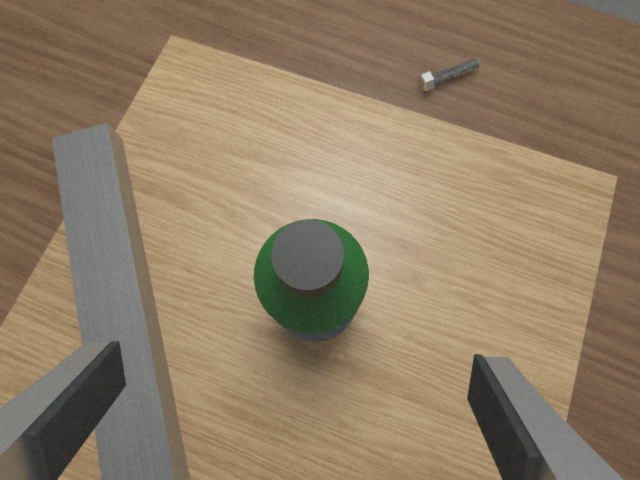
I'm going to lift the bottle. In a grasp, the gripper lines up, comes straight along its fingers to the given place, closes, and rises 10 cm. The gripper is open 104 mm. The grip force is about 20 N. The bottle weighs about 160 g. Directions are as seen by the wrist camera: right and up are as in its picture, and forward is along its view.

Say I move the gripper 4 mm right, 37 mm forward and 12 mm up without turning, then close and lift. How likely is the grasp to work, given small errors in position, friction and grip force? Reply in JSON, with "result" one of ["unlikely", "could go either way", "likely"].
{"result": "unlikely"}

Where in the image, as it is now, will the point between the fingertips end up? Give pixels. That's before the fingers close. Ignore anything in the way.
[310, 308]

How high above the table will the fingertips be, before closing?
114 mm

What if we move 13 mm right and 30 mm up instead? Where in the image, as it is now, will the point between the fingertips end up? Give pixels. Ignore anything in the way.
[336, 267]

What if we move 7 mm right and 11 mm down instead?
[317, 405]
